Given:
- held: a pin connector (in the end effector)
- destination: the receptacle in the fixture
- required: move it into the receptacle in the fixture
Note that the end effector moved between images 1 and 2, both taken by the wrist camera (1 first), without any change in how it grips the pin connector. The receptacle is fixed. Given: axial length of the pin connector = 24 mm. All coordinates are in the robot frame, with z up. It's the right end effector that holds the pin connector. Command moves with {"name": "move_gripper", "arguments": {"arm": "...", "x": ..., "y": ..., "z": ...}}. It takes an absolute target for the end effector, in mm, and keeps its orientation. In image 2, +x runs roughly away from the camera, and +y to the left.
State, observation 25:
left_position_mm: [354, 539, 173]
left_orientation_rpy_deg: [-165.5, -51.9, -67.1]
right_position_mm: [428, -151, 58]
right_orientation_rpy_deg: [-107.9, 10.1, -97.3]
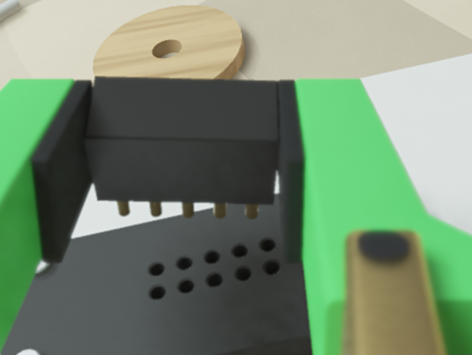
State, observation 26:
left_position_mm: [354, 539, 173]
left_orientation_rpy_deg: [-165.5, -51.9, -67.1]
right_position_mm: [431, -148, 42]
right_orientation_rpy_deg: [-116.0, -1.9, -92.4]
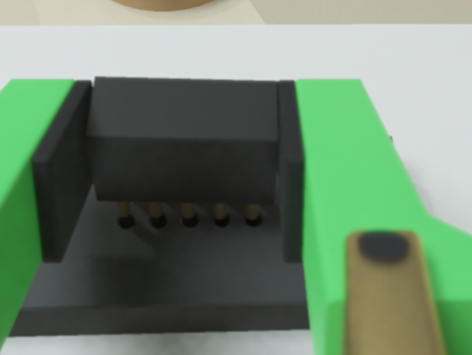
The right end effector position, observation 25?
[428, -151, 58]
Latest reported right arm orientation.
[-116.0, -1.9, -92.4]
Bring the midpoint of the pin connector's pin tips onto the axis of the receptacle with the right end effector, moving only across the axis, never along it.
{"name": "move_gripper", "arguments": {"arm": "right", "x": 431, "y": -148, "z": 42}}
